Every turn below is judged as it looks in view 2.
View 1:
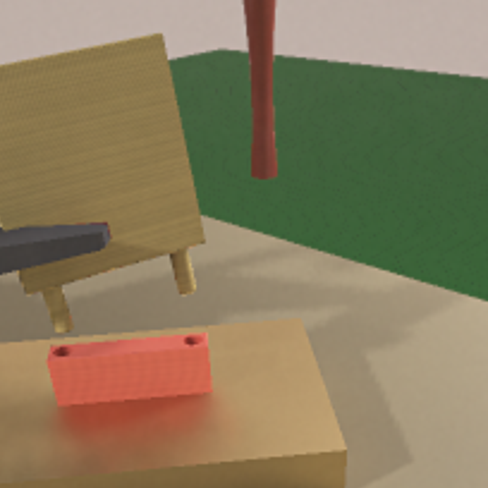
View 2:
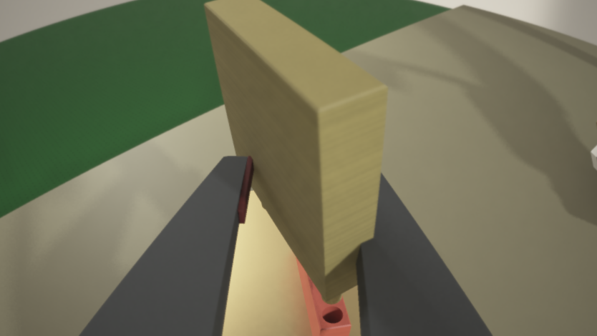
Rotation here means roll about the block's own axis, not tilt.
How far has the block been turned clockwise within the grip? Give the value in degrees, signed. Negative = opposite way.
-29.7
